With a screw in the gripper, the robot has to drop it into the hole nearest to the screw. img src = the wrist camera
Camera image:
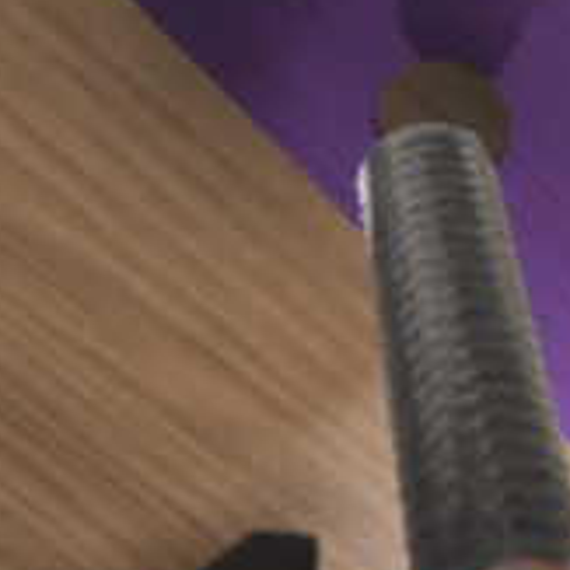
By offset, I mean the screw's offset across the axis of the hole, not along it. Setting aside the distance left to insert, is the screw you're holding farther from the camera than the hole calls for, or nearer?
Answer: Farther
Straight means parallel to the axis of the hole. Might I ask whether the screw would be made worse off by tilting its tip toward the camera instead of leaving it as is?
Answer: Yes
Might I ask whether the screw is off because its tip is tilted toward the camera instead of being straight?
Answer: Yes
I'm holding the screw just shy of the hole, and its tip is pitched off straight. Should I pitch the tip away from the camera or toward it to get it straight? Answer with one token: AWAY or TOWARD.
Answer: AWAY
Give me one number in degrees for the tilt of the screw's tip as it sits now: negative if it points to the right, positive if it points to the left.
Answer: +19.0°
